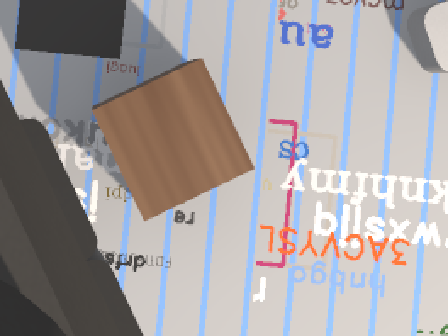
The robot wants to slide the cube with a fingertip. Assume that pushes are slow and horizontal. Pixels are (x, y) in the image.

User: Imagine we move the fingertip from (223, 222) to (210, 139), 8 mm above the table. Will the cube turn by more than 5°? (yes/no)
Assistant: yes
